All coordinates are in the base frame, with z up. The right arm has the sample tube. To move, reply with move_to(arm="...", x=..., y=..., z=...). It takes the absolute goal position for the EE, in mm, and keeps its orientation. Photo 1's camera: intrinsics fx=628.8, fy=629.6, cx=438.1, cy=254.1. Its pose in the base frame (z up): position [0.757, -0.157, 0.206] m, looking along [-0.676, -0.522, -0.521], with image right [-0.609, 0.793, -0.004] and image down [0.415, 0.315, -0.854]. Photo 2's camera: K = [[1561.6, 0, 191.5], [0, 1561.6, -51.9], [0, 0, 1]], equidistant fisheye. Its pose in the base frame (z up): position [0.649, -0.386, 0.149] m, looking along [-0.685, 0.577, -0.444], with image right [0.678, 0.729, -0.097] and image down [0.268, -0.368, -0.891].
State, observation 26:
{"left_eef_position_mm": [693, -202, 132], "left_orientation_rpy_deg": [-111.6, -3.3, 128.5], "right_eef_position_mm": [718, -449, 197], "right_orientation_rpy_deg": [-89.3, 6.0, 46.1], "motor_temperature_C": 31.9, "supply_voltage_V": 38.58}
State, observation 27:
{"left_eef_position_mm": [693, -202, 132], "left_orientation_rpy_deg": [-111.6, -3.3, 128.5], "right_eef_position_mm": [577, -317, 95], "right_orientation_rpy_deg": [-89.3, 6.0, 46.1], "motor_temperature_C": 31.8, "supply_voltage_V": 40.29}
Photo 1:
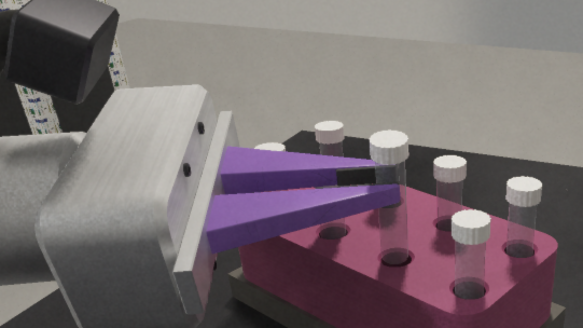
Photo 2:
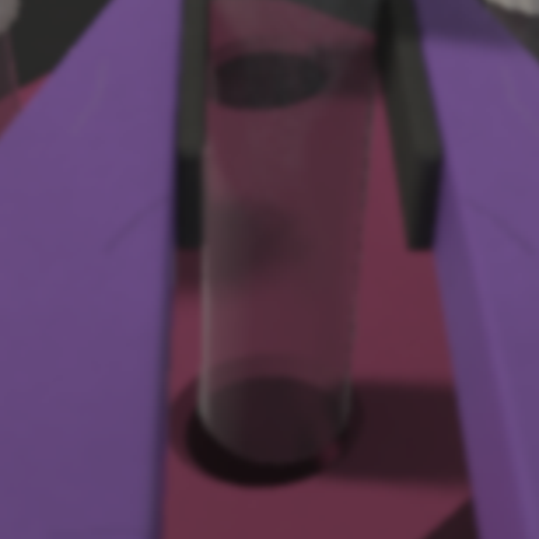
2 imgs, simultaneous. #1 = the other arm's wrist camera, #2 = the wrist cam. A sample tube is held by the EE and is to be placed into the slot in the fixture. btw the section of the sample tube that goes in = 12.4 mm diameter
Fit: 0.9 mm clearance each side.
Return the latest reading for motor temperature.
31.8 C
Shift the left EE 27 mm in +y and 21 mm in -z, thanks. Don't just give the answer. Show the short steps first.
Now at [693, -202, 132]
Move by [0, 27, -21]
x: 693 + 0 = 693
y: -202 + 27 = -175
z: 132 - 21 = 111
=> move_to(arm="left", x=693, y=-175, z=111)
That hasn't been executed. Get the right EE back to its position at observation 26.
move_to(arm="right", x=718, y=-449, z=197)
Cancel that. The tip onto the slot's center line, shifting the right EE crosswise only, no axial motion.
move_to(arm="right", x=576, y=-317, z=95)
